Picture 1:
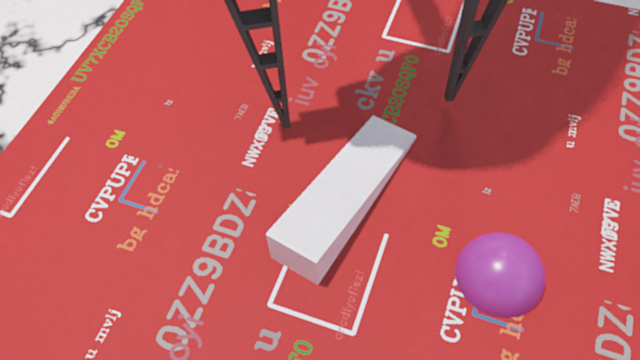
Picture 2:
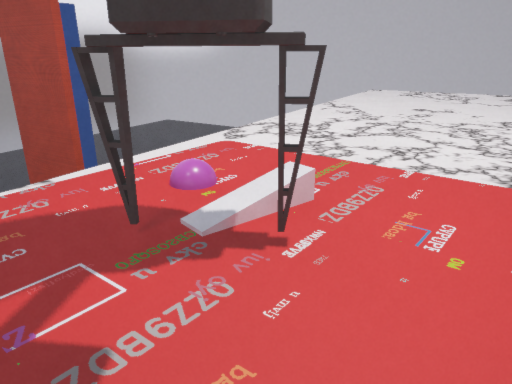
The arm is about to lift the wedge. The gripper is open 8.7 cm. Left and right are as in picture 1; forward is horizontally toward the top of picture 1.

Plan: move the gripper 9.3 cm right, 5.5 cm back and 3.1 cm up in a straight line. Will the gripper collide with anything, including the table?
No.
